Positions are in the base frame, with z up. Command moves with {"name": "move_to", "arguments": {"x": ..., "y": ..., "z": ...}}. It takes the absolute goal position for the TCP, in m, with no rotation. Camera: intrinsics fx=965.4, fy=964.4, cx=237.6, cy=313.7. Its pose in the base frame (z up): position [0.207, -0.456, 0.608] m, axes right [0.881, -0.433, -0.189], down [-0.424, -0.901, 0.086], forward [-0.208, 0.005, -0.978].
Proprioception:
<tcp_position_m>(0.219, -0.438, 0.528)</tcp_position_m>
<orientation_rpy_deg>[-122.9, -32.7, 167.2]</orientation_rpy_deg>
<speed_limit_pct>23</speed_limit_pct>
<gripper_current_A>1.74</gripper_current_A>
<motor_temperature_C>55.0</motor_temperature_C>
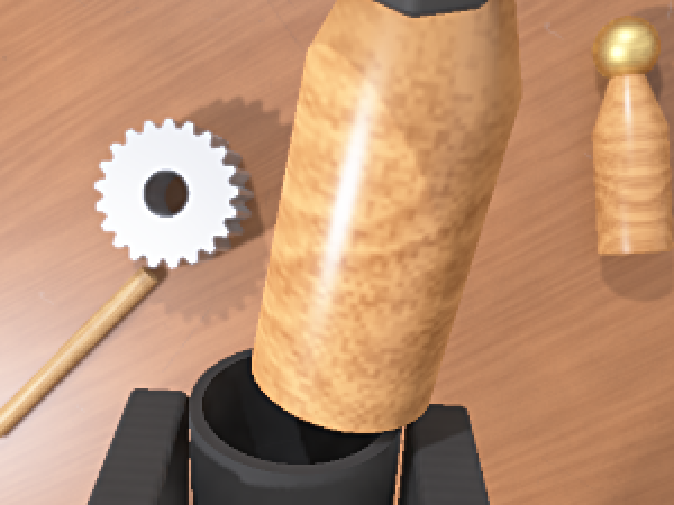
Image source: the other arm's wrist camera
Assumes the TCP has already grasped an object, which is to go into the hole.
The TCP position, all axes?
(0.219, -0.438, 0.528)
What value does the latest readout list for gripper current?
1.74 A
